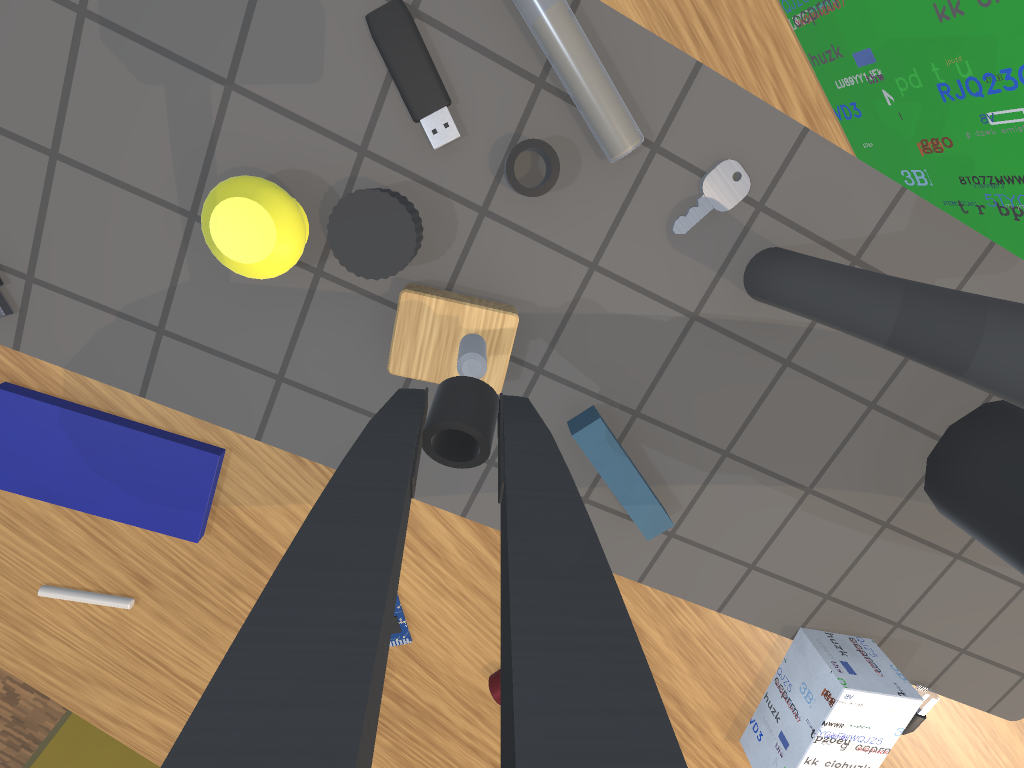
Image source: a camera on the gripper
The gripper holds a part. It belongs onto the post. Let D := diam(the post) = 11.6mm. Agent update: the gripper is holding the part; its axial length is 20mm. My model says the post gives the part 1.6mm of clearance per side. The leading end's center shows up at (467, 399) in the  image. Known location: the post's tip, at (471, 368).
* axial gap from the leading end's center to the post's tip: 32.2 mm
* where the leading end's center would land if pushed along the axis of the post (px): (469, 368)
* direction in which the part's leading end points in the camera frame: [0.12, -0.67, 0.73]
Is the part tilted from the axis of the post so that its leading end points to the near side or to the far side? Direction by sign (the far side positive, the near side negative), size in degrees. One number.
-23
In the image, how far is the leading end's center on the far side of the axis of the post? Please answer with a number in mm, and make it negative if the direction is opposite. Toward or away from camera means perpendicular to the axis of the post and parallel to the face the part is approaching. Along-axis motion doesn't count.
-0.2
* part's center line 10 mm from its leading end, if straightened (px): (466, 411)
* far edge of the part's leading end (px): (468, 422)
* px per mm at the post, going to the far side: 2.5
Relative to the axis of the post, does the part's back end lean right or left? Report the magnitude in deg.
8° left
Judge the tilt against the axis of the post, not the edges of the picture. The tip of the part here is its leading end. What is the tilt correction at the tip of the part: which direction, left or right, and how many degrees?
Left, 8°
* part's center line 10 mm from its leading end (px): (461, 422)
